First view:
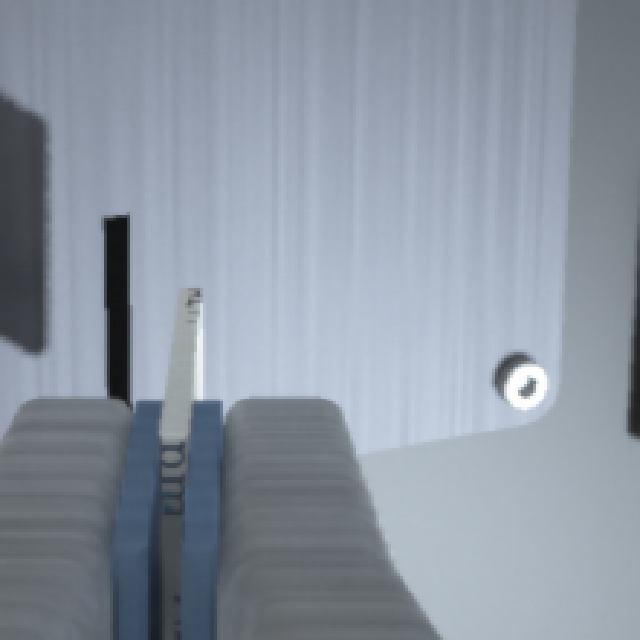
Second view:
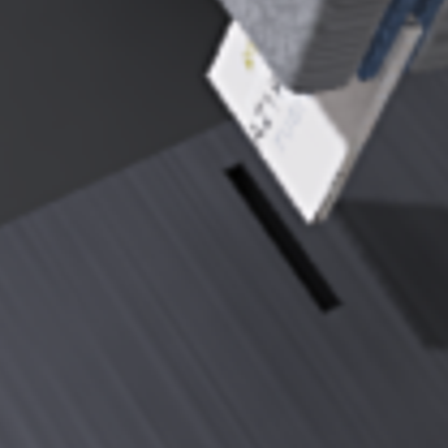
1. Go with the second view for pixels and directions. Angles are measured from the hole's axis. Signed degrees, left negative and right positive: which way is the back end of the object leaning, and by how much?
+19°

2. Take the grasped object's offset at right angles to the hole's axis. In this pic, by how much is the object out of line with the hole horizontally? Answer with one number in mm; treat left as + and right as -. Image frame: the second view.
+2.0 mm

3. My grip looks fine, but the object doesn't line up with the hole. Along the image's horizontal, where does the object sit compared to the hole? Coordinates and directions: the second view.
To the left of it.

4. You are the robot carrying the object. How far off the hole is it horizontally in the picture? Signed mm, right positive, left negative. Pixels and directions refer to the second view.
-2.0 mm

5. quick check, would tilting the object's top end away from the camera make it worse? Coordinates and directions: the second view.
yes

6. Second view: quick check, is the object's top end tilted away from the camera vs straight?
yes

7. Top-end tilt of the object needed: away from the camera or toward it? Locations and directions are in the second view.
The top end needs tilting 9° toward the camera.
